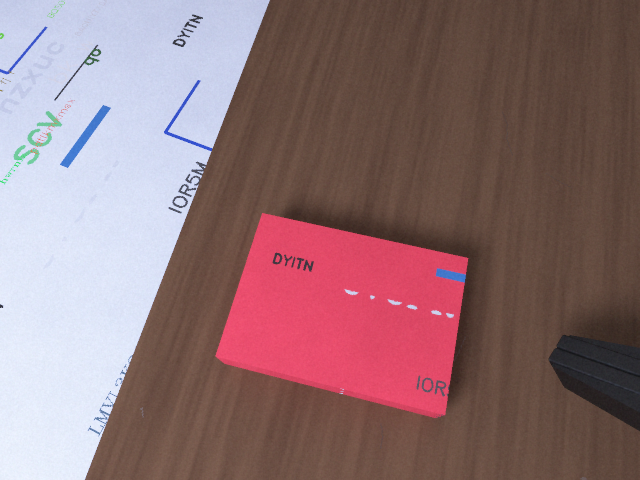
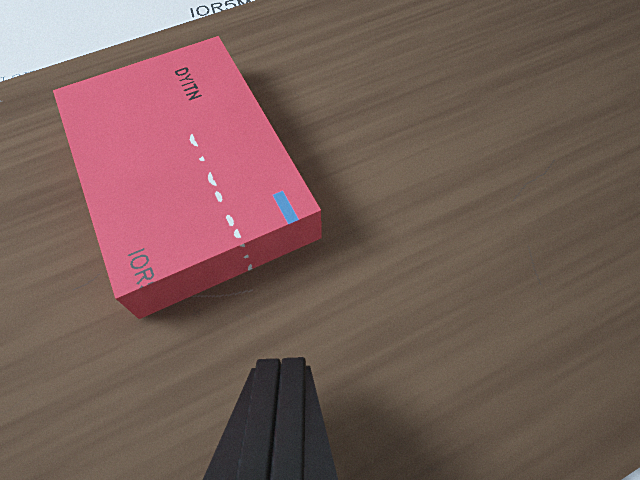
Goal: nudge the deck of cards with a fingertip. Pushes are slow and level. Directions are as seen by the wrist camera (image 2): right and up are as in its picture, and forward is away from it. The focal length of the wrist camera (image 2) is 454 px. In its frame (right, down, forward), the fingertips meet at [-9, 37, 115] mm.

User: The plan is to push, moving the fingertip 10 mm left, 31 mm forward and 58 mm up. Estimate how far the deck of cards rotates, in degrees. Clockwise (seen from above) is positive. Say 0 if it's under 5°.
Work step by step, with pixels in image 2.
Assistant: The push goes from [283, 388] to [260, 175].
In image 2, it goes mostly up.
The center of mass is at [183, 161]. Projected to the push's height, it's at [179, 153].
The push's line passes right of the center of mass.
Pushing up, right of the center of mass, turns it counterclockwise.
Answer: -17

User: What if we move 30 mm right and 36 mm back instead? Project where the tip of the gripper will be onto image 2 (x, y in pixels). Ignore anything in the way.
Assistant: [440, 456]
